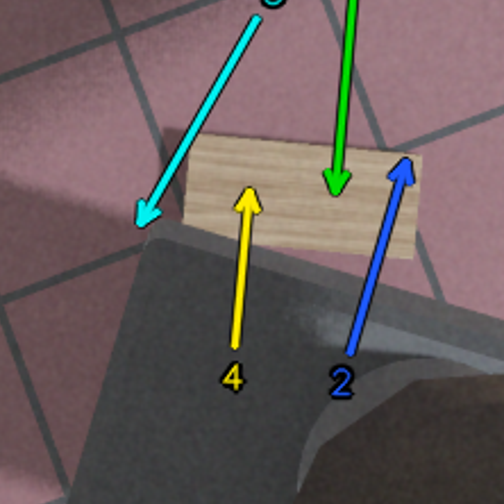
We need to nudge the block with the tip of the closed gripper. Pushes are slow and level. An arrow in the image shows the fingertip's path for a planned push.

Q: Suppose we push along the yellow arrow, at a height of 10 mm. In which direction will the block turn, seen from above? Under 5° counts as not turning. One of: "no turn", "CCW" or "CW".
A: CW
